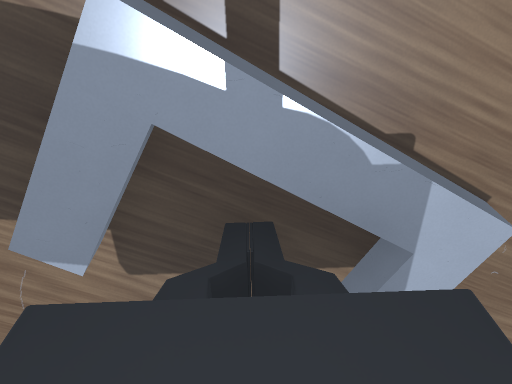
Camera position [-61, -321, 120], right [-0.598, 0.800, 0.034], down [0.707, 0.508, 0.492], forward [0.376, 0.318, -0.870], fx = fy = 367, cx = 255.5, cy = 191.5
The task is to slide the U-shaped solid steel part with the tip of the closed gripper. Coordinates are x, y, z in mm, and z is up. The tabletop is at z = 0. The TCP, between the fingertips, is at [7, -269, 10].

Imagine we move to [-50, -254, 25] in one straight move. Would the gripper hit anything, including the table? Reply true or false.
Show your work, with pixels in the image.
Path of the gripper's tip: [249, 247] to [406, 175]
Height above the table: 10 mm to 25 mm
After 19 mm, a finger hits the U-shaped solid steel part at [321, 207].
Answer: true

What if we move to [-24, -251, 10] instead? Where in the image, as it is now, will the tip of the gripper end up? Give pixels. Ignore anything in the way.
[341, 214]
